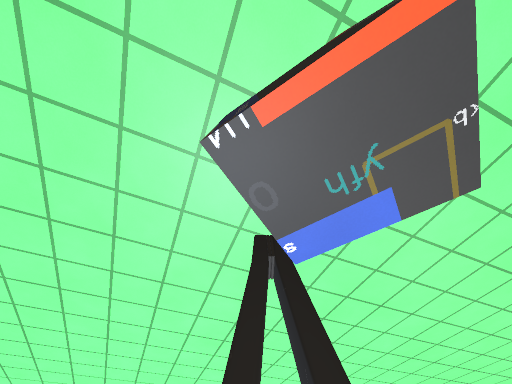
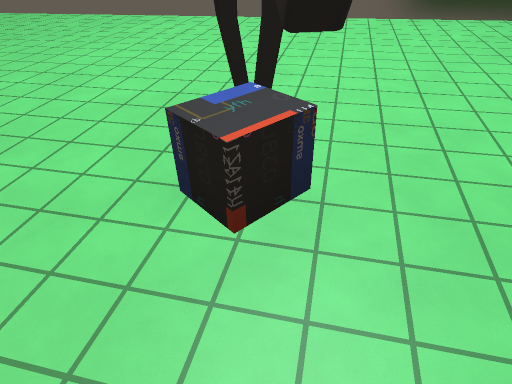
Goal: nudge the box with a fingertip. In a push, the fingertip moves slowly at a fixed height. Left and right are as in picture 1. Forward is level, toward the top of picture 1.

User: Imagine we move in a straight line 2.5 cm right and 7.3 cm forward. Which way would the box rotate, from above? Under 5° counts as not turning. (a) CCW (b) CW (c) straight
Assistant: c
